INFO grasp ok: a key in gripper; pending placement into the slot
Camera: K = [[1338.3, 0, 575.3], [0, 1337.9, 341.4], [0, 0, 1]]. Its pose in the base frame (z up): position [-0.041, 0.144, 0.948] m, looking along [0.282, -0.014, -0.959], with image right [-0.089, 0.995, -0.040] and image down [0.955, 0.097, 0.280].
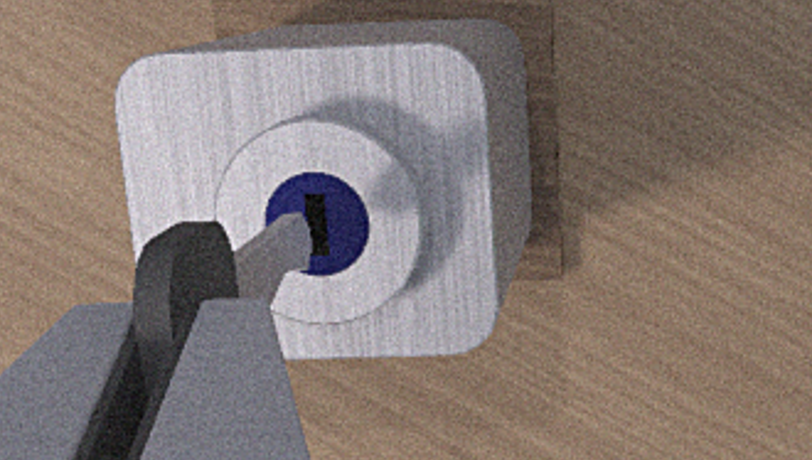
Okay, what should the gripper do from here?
It's lined up and straight, so slide it straight in.

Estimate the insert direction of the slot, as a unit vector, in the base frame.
[0.00, 0.00, -1.00]

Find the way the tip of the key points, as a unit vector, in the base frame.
[0.00, 0.00, -1.00]

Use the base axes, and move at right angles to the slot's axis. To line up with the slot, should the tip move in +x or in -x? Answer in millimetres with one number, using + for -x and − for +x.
0

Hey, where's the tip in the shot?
(302, 238)

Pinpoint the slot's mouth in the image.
(317, 224)

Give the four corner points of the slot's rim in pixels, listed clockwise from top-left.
(303, 193), (324, 192), (330, 255), (309, 255)

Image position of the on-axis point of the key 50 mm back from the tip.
(159, 363)

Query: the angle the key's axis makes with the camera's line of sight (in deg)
18.4 deg

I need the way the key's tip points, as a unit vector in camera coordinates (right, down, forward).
[0.04, -0.28, 0.96]

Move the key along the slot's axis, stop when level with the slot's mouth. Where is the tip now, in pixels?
(317, 225)
